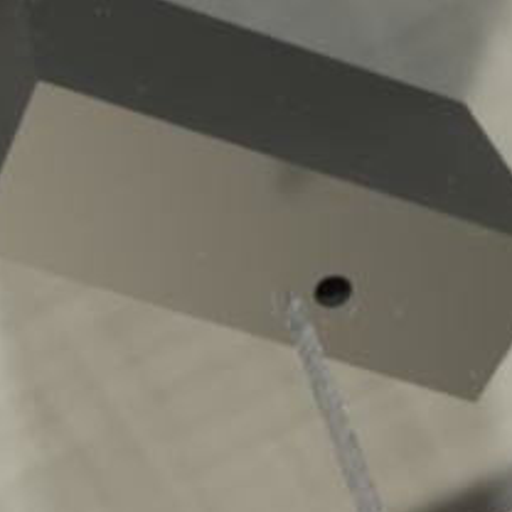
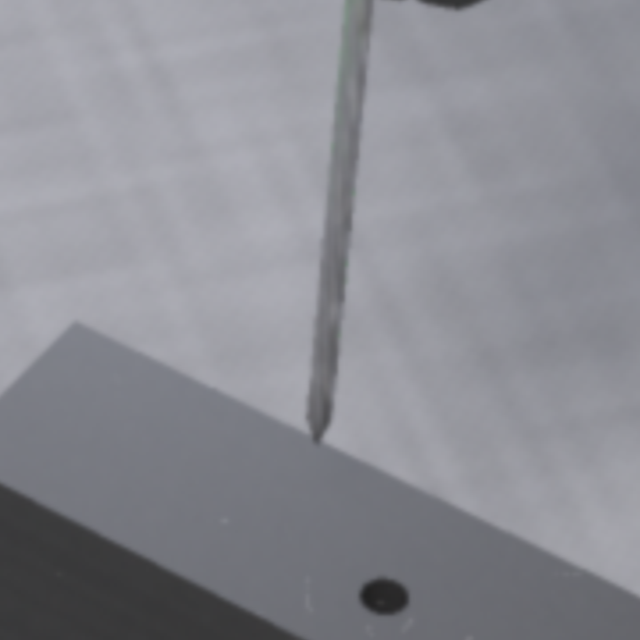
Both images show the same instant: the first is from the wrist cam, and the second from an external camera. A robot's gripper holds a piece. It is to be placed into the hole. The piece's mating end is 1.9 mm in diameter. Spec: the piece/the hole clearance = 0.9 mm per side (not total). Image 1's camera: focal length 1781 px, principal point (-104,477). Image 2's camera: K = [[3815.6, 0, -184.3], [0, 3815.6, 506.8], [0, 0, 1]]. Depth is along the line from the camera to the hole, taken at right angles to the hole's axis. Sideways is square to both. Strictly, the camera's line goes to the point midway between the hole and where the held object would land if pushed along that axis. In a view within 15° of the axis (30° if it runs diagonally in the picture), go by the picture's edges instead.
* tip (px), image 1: (287,291)
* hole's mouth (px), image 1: (332,291)
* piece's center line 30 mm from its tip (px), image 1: (362,488)
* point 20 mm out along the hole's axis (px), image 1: (382,404)
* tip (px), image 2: (316,444)
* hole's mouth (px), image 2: (384,596)
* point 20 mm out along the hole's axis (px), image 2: (407,403)
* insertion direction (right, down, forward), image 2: [0.03, 0.68, 0.73]
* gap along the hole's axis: 9.0 mm
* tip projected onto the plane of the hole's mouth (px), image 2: (308,528)
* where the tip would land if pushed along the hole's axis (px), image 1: (268,244)

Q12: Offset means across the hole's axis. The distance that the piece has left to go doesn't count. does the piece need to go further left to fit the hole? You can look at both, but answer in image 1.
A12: no

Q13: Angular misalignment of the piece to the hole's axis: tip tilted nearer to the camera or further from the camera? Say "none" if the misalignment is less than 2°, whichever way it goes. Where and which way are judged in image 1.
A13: none

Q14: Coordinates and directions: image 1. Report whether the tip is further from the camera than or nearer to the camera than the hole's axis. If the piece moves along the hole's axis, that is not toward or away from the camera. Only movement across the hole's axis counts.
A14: nearer

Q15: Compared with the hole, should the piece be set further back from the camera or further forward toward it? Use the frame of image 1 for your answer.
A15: Further back

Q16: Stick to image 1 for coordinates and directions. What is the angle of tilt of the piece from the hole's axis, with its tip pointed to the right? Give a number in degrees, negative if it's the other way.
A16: 0
